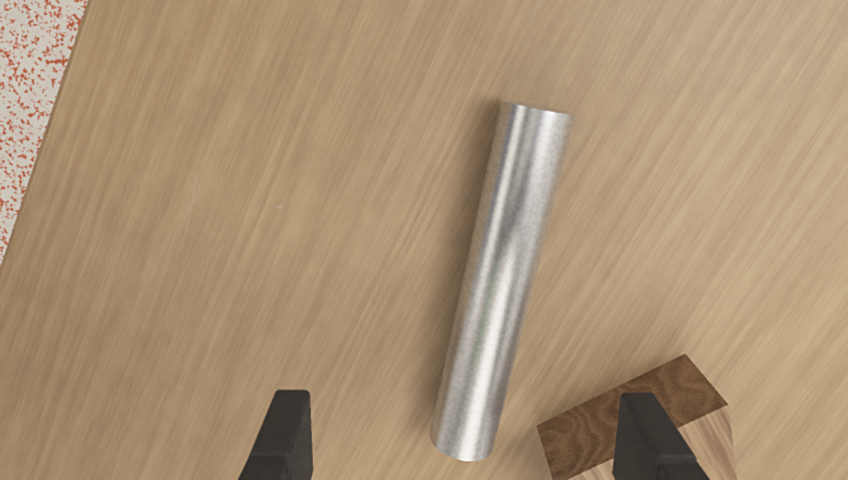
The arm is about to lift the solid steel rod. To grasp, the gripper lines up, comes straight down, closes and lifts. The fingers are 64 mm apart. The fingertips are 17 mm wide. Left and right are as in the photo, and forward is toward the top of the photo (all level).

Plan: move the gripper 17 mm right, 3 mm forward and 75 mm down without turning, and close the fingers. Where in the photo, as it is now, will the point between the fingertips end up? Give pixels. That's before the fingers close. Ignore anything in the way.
(504, 290)

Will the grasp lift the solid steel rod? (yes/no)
no
